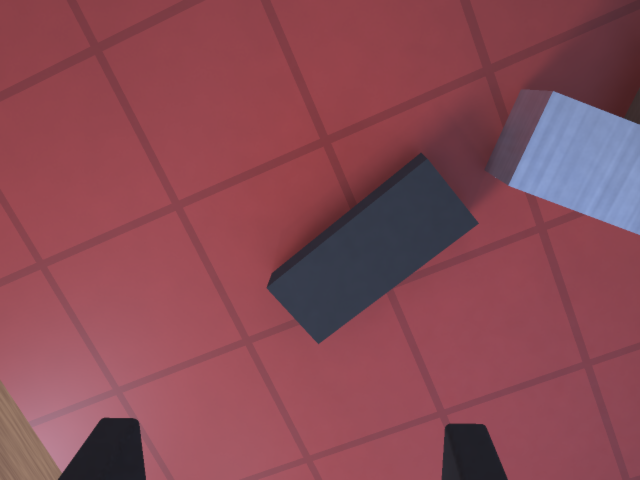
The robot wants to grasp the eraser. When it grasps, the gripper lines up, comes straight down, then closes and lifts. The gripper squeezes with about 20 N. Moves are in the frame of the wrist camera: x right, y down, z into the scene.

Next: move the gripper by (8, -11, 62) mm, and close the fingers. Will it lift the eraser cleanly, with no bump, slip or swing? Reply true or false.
false

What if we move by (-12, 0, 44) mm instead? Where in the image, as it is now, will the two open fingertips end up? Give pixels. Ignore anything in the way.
(153, 391) and (363, 394)

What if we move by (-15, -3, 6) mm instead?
(80, 427) and (361, 432)

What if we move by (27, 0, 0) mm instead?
(279, 454) and (581, 459)

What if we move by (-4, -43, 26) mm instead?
(163, 238) and (403, 239)
